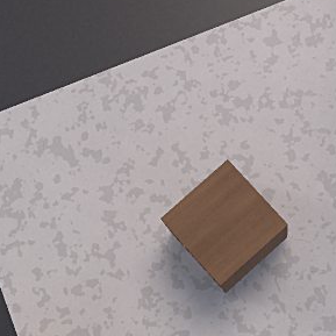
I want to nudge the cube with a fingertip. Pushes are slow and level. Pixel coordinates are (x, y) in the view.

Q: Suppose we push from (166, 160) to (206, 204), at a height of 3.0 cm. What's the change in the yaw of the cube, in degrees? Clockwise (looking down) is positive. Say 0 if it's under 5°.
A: 0
